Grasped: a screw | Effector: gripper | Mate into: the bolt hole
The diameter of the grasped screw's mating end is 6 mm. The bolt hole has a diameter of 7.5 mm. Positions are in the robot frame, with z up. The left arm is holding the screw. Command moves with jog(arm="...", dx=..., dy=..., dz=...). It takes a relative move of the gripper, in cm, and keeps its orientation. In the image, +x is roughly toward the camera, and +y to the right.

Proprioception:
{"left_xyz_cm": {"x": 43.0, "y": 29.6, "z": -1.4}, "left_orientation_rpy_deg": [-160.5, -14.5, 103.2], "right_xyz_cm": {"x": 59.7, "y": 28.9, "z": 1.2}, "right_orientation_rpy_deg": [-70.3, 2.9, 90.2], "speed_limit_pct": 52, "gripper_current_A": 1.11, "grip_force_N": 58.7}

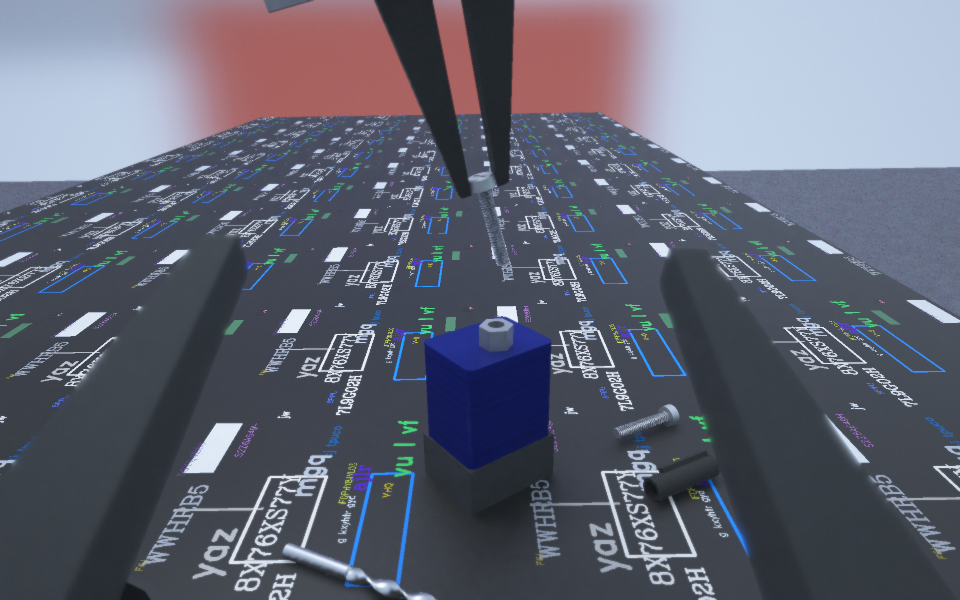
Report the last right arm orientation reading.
[-70.3, 2.9, 90.2]
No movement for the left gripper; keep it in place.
jog(arm="left", dx=0.0, dy=0.0, dz=0.0)
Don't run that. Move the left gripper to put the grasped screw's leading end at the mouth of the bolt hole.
jog(arm="left", dx=0.1, dy=-0.3, dz=-2.8)
